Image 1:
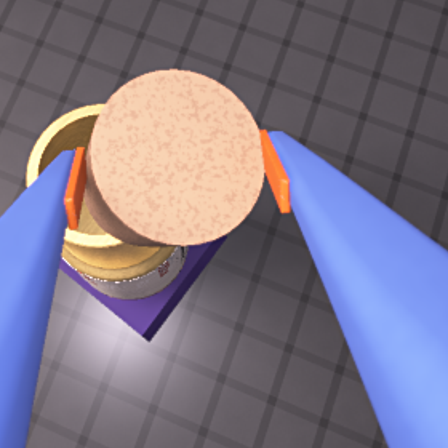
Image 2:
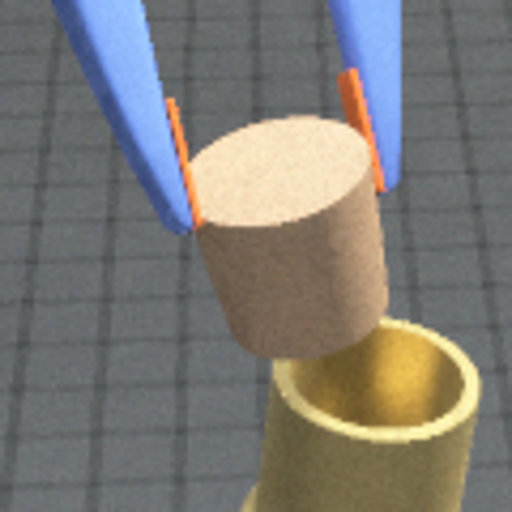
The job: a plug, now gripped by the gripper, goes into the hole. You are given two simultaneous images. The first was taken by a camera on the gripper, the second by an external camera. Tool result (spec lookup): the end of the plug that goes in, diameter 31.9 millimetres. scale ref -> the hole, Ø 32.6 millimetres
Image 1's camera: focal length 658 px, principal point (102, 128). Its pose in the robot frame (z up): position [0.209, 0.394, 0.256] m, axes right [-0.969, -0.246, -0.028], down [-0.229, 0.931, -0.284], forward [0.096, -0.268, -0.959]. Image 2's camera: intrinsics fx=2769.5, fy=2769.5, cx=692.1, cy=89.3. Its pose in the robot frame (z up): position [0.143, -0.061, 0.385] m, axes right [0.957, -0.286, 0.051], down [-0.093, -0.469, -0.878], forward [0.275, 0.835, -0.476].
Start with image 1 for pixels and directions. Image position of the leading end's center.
(143, 183)
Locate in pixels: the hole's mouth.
(99, 172)
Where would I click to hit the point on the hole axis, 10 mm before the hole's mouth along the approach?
(93, 160)
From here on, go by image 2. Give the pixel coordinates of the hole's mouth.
(377, 375)
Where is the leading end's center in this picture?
(309, 311)
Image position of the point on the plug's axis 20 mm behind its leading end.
(287, 222)
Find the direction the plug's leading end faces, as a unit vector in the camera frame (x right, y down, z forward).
[0.12, 0.84, 0.53]
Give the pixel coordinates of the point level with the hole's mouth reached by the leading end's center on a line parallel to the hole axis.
(302, 365)
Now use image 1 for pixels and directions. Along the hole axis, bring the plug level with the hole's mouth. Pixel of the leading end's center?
(147, 197)
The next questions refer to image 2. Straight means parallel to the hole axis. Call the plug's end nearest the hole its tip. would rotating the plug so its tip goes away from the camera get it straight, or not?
no
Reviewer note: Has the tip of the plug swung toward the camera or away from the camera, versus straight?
The tip has swung 3° away from the camera.
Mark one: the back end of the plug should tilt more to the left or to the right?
right
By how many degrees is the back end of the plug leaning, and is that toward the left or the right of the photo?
17°, toward the left.
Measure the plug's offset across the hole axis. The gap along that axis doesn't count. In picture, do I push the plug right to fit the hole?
Yes
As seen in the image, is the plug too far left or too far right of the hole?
Too far left
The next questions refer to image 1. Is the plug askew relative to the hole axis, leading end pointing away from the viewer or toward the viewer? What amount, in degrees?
away, 11 deg
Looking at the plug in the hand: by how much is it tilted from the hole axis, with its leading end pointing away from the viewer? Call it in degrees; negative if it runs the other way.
+11
